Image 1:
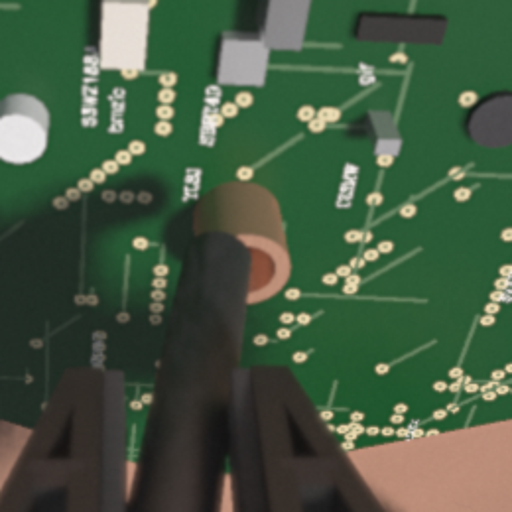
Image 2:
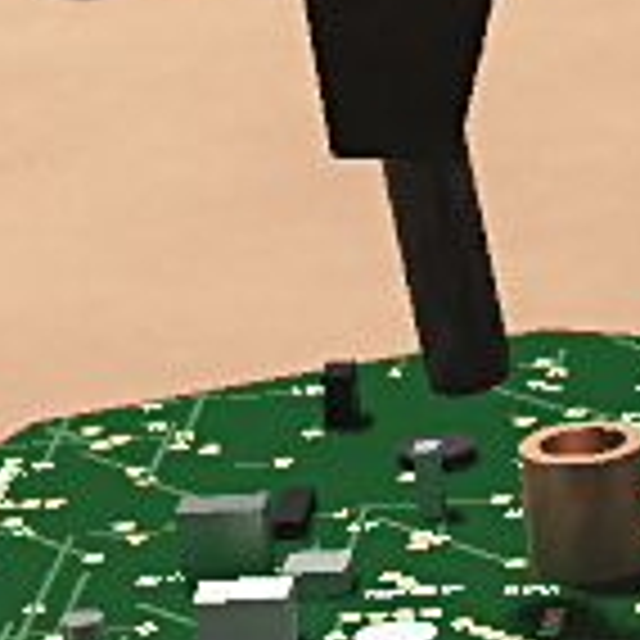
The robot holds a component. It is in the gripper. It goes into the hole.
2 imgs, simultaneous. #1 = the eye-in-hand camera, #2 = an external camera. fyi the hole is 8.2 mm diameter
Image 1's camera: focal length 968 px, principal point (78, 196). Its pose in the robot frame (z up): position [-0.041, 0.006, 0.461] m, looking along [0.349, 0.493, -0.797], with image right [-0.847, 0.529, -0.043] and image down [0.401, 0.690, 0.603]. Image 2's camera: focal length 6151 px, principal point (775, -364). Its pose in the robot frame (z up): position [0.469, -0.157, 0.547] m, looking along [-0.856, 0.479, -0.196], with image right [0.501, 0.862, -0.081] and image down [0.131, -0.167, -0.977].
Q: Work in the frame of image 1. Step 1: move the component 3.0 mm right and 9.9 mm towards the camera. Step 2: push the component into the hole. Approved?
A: No. That move goes the wrong way. Tilt the component's tail end 9° right and 6° away from the camera, pivoting on its leading end. Move the component 3.0 mm right and 9.9 mm away from the camera. Then push it straight in.
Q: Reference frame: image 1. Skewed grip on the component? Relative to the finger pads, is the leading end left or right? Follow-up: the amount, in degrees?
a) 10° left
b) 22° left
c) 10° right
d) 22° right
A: c
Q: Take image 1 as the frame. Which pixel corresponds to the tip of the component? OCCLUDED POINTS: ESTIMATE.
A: (217, 259)
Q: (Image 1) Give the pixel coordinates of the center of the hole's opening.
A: (243, 270)
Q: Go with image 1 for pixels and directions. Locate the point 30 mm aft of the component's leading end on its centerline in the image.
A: (184, 450)
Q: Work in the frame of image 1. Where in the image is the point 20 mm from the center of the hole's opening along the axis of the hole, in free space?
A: (260, 388)
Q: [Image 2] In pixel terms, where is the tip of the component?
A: (470, 374)
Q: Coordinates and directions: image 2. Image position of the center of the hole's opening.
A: (582, 442)
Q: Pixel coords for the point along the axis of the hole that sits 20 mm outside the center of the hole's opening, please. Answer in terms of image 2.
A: (563, 231)
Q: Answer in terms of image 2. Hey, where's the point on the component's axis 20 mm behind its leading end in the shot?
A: (429, 177)
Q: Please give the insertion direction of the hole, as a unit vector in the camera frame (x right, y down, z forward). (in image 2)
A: [0.08, 0.98, 0.20]
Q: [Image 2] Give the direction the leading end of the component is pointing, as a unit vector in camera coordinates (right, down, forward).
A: [0.16, 0.92, 0.36]
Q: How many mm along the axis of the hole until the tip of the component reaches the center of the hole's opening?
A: 8.6 mm
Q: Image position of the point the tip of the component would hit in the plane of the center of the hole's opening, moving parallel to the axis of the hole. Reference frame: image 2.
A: (478, 466)
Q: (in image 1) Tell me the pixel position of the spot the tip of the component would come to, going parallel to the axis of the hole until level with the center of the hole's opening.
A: (212, 213)
